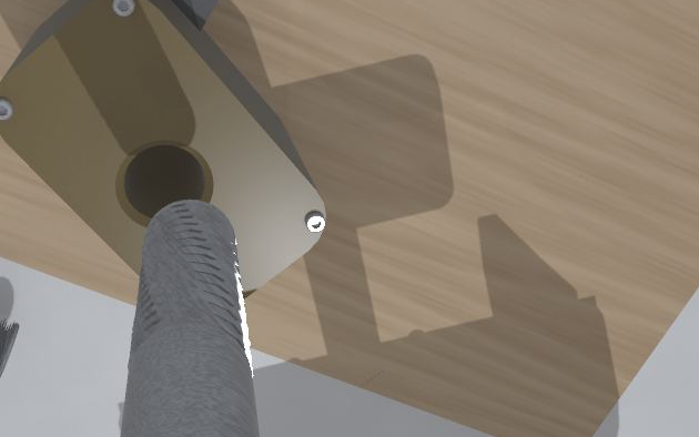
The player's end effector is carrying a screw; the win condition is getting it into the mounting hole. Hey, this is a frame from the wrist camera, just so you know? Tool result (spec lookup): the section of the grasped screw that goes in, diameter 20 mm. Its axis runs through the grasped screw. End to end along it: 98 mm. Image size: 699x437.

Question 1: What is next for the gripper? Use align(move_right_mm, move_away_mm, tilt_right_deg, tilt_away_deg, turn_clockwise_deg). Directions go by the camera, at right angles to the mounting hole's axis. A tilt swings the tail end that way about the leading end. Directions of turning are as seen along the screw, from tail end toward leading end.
align(-4.9, -1.2, 3, 1, 0)

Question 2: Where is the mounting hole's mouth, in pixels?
[164, 186]

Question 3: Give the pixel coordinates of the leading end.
[190, 239]

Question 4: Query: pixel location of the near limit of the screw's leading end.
[187, 200]

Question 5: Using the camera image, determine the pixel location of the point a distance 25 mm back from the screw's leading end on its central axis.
[190, 300]

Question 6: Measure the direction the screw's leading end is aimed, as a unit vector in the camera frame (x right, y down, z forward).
[0.00, -0.29, 0.96]

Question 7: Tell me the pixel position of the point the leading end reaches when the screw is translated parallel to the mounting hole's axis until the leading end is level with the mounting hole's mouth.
[184, 189]

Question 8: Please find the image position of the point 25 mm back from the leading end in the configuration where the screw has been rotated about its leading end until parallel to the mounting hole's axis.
[196, 301]

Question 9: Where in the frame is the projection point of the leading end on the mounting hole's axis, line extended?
[166, 236]
